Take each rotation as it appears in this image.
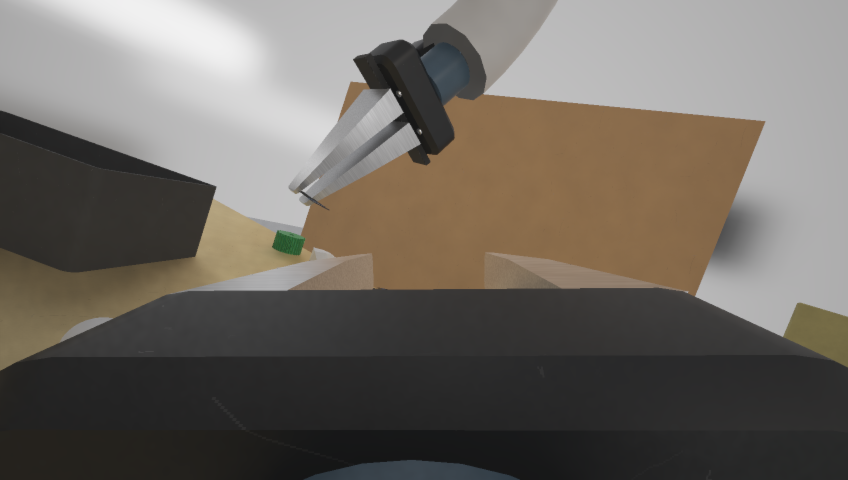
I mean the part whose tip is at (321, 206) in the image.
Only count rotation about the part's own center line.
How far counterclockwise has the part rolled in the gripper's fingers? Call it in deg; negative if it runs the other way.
20
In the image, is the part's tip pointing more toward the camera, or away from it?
Toward
